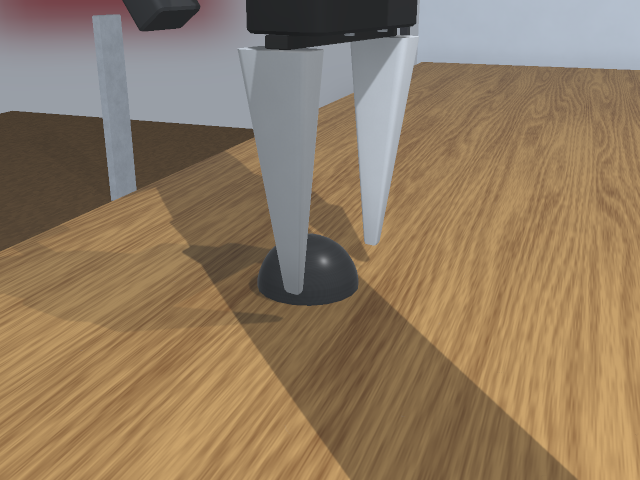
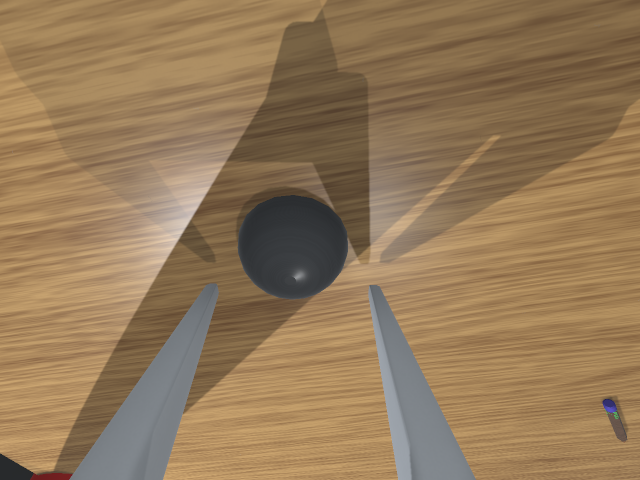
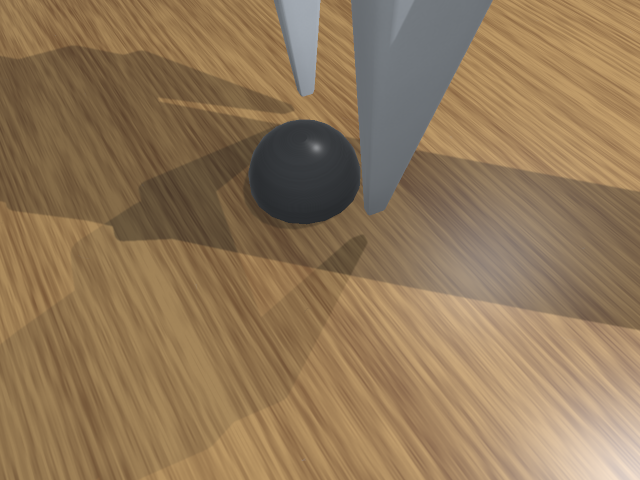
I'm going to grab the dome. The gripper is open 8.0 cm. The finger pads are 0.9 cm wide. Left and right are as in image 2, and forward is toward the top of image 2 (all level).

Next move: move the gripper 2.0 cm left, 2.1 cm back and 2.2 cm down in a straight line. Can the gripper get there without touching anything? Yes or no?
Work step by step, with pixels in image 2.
Path of the gripper's tip: [293, 289] to [265, 289]
Height above the table: 1.5 cm to -0.7 cm
After 2.6 cm, a finger hits the table at [346, 293].
Answer: No
